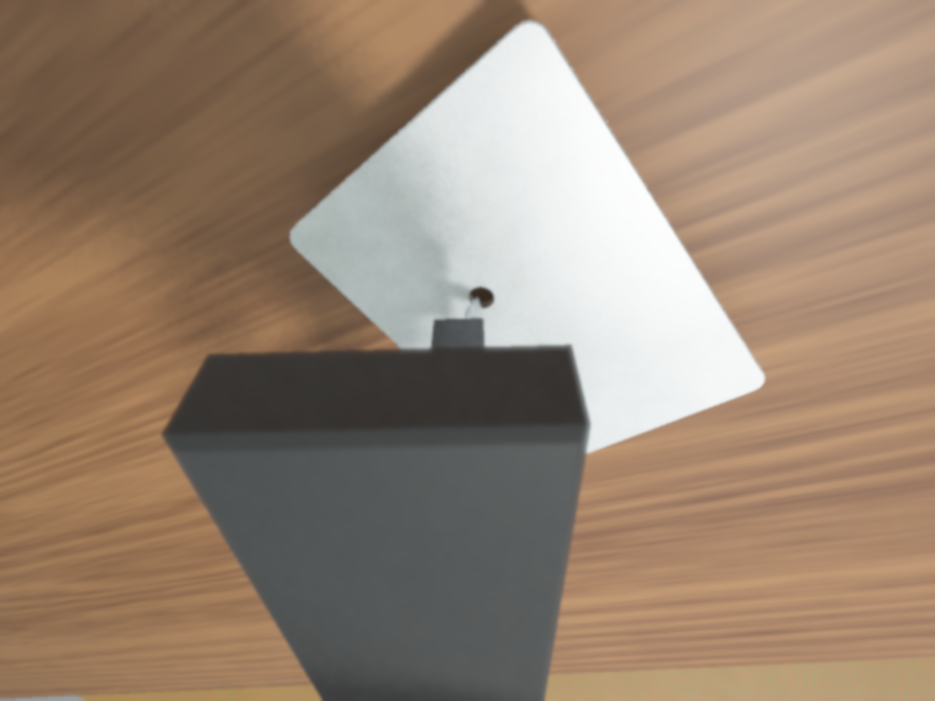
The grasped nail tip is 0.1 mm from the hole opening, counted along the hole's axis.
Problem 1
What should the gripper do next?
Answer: Move the grasped nail 1.1 mm to the right. Then guide it straight in.
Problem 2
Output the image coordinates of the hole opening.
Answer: (481, 297)
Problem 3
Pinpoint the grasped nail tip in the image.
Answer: (477, 298)
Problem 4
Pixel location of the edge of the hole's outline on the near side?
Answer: (483, 286)
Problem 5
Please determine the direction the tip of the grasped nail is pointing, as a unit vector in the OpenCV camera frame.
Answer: [0.14, -0.64, 0.76]
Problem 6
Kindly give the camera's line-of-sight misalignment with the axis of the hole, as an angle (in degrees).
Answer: 35
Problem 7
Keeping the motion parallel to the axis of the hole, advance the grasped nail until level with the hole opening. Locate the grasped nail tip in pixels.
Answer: (477, 297)
